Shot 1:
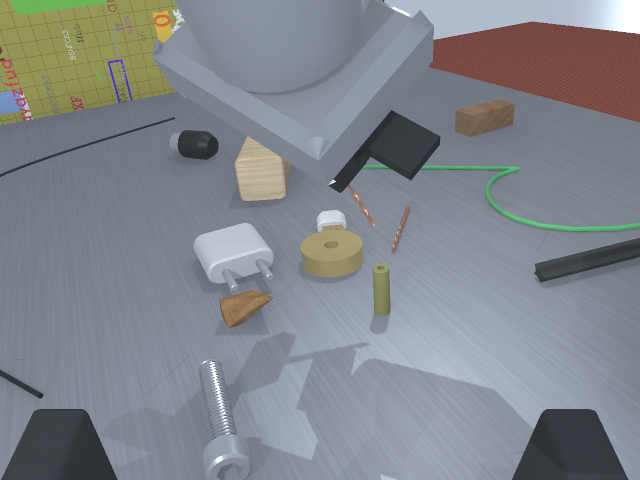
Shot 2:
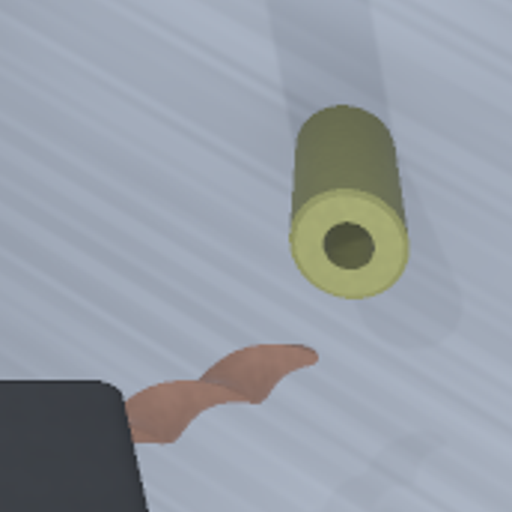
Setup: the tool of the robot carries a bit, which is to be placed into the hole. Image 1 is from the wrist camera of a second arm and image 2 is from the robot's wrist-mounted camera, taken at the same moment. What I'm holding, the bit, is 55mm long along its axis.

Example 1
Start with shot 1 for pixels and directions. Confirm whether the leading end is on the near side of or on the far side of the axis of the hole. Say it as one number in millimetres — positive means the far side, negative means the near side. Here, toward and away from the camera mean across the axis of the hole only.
1.7
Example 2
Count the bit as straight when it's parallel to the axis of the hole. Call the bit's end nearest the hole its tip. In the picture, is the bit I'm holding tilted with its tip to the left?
No
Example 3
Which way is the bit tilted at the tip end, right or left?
Right
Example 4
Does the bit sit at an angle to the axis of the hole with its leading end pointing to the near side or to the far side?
near side
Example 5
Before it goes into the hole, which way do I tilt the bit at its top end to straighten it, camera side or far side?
Camera side
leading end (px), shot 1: [373, 225]
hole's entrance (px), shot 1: [380, 267]
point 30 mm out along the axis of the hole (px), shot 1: [378, 209]
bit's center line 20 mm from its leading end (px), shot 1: [349, 187]
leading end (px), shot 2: [296, 356]
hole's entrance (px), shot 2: [348, 246]
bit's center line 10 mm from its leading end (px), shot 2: [183, 404]
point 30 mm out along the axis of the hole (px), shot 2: [355, 427]
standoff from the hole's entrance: 21.3 mm
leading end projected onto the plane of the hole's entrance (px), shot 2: [302, 240]
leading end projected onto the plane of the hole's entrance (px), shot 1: [375, 265]
